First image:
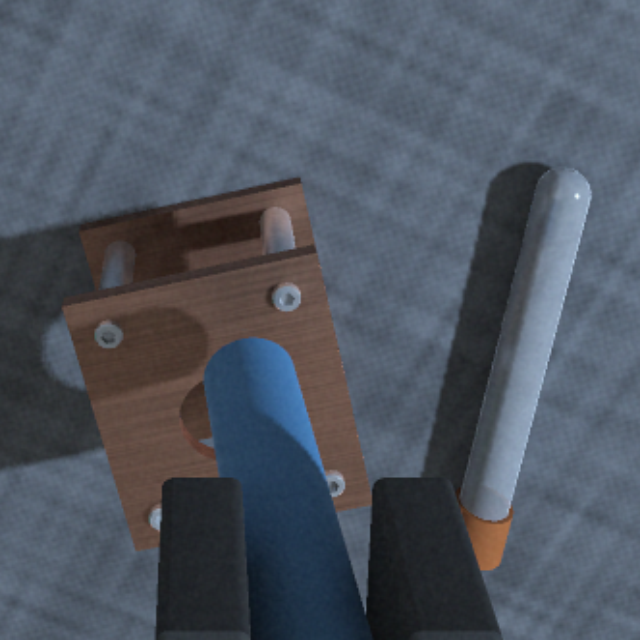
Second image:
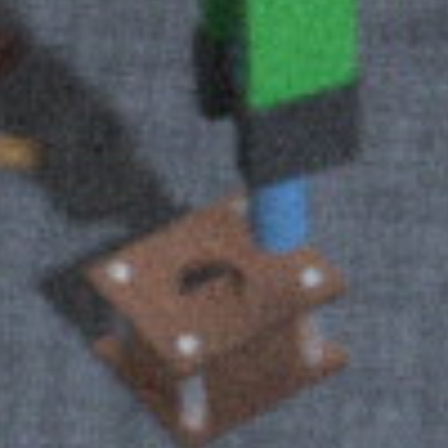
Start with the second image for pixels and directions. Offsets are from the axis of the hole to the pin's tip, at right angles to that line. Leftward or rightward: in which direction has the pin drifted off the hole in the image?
Rightward
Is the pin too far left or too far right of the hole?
right
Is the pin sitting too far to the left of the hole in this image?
No
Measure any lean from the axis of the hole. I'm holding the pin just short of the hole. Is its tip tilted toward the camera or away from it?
Away from the camera.
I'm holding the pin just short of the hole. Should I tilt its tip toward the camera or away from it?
Toward the camera.
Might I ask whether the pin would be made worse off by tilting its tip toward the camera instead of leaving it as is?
No
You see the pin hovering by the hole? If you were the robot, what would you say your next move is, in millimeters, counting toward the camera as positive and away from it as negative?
+3 mm
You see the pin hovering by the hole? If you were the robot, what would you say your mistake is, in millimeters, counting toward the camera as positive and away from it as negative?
-3 mm
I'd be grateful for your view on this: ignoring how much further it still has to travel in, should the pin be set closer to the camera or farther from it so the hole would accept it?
closer
